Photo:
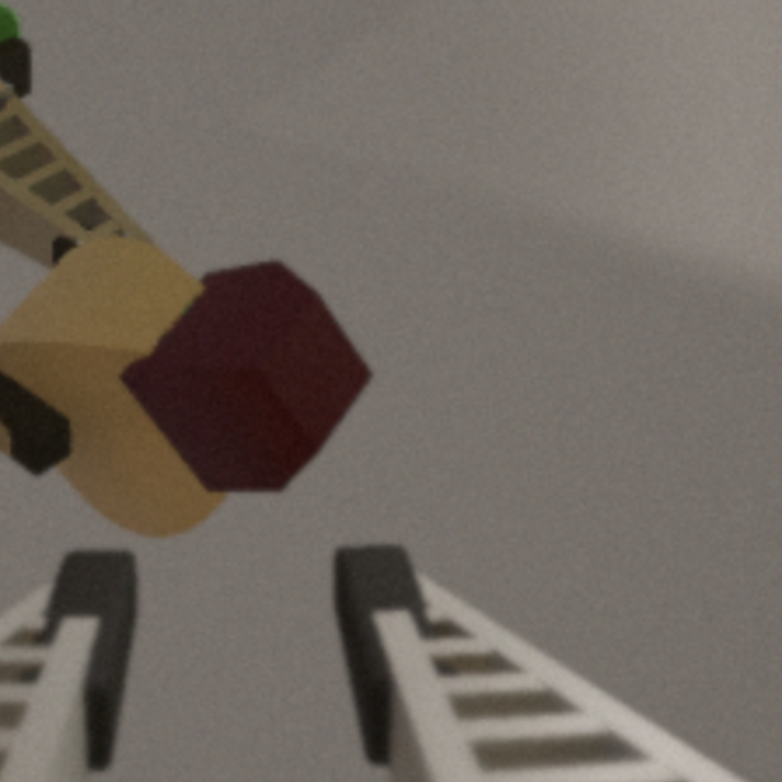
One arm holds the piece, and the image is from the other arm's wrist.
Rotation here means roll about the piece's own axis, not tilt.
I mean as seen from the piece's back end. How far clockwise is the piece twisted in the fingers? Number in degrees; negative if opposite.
15
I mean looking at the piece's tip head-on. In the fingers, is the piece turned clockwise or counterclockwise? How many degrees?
Counterclockwise, 15°
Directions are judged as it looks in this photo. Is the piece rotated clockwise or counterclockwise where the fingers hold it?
Counterclockwise
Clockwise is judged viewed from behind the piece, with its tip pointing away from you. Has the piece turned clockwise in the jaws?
Yes
